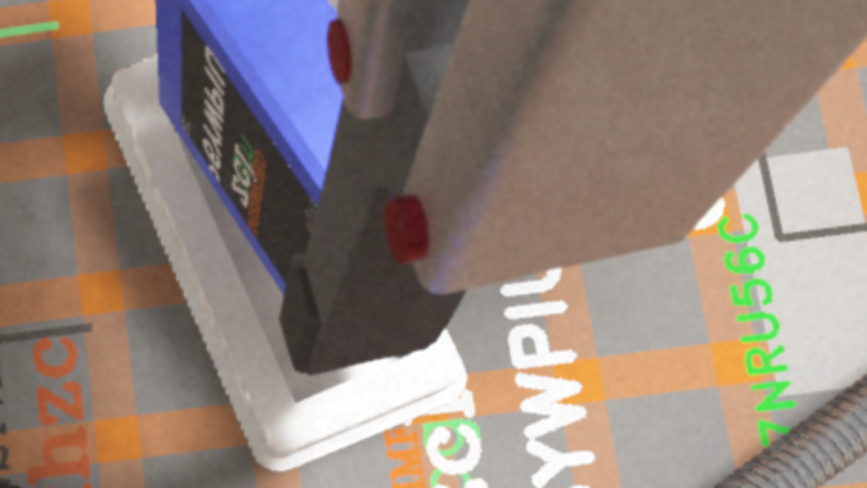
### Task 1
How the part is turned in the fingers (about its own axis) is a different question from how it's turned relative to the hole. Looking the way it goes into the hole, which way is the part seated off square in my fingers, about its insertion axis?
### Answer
Counterclockwise

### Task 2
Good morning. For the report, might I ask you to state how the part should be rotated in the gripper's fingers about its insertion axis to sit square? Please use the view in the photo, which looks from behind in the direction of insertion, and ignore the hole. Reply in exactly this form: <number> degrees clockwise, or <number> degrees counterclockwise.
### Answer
16 degrees clockwise

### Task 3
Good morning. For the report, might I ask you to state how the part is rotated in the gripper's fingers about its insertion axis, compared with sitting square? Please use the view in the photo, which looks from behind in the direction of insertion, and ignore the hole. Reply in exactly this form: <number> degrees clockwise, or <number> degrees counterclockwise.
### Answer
16 degrees counterclockwise

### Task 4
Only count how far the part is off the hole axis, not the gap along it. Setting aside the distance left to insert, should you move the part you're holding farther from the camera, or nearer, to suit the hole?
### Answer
Farther

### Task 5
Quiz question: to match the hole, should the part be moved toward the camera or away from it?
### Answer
Away from it

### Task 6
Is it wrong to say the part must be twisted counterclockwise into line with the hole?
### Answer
Yes

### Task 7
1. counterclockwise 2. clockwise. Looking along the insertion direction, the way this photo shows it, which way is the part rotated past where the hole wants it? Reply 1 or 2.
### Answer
1

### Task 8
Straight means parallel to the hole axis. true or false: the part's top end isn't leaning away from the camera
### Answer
false
